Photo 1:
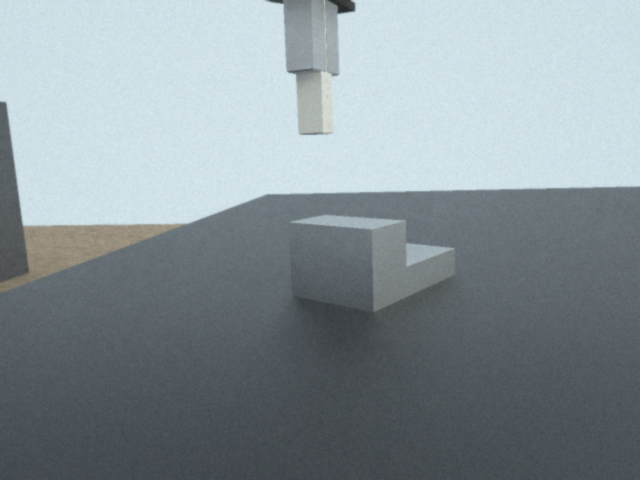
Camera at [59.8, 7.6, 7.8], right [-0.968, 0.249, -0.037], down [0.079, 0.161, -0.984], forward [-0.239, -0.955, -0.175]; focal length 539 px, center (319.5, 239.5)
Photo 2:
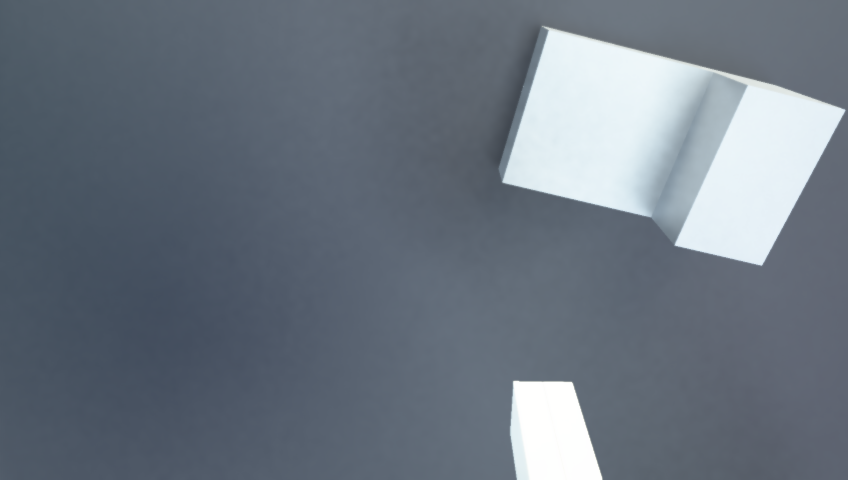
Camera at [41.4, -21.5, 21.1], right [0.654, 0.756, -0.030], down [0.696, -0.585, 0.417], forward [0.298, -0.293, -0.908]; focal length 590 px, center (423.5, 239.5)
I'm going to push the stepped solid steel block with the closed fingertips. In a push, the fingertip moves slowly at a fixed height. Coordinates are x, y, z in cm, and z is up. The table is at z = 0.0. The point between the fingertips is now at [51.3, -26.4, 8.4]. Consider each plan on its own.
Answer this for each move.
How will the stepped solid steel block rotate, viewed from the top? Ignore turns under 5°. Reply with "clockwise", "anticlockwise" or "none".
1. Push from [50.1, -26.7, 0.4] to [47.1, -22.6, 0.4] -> clockwise
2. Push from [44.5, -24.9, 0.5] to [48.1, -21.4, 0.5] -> none
